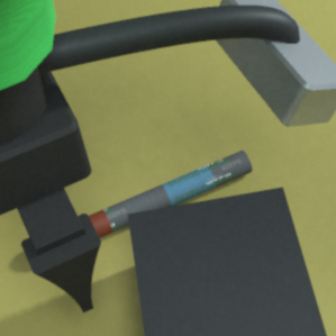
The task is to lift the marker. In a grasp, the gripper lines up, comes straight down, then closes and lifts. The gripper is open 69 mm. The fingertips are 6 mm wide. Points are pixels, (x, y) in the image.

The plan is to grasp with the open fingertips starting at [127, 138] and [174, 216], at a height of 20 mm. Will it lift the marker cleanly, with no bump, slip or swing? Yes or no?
No
